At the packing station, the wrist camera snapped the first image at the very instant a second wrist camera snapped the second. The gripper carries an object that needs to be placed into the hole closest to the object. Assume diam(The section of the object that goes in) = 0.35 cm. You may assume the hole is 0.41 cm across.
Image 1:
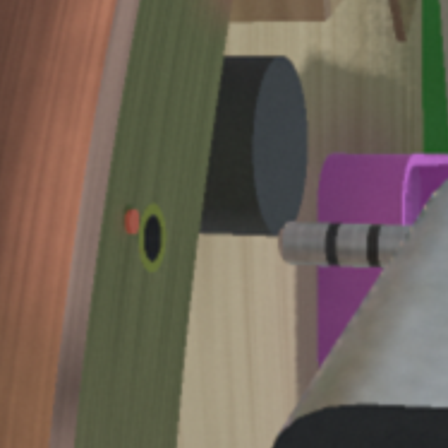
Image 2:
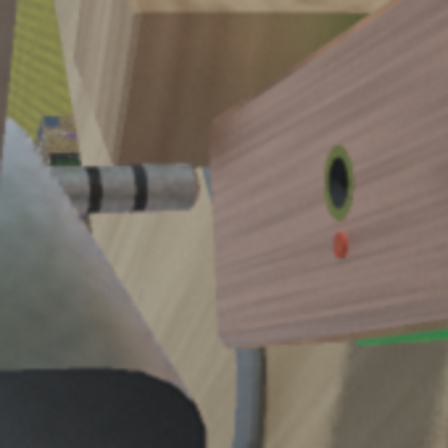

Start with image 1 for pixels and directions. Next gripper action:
It's lined up and straight, so push it straight in.
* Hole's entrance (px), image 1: (152, 238)
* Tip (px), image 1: (282, 242)
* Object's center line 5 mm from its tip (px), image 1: (340, 244)
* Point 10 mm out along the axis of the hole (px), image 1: (260, 242)
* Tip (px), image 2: (194, 186)
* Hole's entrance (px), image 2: (338, 182)
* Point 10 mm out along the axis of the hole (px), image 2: (219, 186)
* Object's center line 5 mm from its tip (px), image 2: (131, 189)
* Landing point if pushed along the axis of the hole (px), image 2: (338, 182)
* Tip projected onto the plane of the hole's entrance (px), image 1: (152, 237)
